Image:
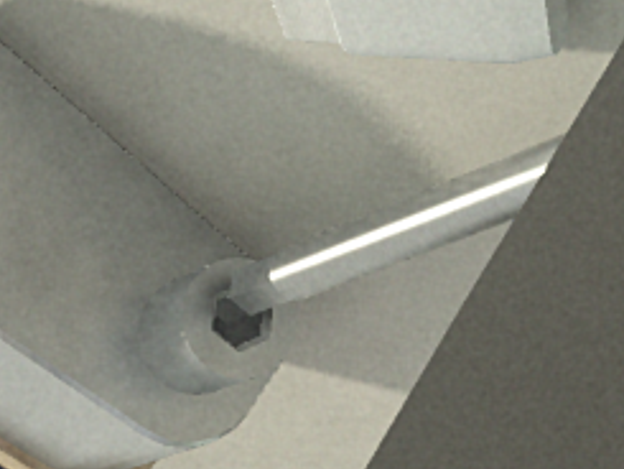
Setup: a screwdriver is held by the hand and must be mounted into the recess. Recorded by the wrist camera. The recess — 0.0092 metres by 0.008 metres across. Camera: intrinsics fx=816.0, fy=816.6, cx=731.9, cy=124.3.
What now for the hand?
Move the screwdriver 3.5 mm down in the image and 0.9 mm towards the camera. Then guide it straight in.
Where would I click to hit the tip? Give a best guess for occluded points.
(251, 290)
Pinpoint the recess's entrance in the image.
(243, 316)
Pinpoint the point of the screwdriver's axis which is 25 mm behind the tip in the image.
(364, 245)
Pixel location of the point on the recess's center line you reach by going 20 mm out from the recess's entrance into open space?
(331, 282)
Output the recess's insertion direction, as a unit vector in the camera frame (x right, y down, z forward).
[-0.88, 0.34, 0.34]
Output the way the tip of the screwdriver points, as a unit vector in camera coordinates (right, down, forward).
[-0.88, 0.34, 0.33]
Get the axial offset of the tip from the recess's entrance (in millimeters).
2.7
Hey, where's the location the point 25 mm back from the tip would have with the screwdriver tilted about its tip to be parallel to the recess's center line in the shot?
(364, 244)
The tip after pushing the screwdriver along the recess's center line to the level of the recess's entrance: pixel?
(239, 294)
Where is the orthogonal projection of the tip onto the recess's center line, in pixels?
(254, 312)
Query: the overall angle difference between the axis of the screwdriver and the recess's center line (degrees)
1
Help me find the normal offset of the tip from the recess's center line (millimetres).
3.6
